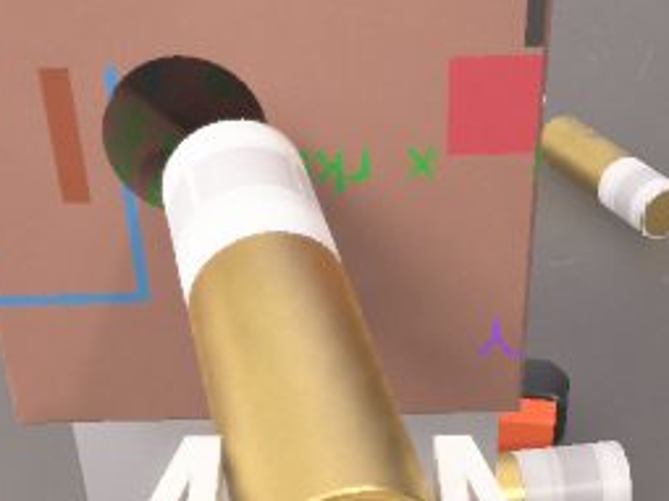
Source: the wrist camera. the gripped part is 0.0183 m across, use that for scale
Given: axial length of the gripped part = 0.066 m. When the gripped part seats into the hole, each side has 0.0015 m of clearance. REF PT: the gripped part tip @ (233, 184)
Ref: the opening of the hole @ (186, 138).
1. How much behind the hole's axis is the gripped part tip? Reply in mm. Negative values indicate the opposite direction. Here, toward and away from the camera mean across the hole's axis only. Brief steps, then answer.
Tip at (233, 184), hole at (186, 138)
Gap along the axis ≈ 3.3 mm
Pushed straight in, it lands at (235, 173)
Its miss has a component of 21.8 px away from the viewer
Scale that way ≈ 7.27 px/mm
Offset = 21.8 / 7.27 = 3.0 mm
Final answer: 3.0
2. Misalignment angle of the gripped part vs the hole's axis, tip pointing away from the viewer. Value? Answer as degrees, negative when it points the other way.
-3
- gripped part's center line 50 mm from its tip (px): (314, 449)
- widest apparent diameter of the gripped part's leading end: 143 px
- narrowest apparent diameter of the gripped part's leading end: 125 px
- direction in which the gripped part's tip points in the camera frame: [-0.22, -0.68, 0.70]
